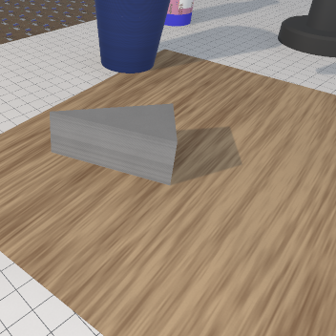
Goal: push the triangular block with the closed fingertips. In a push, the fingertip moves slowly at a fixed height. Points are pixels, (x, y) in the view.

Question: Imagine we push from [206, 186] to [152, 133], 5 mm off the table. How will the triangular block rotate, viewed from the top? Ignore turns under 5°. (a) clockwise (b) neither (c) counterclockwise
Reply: c
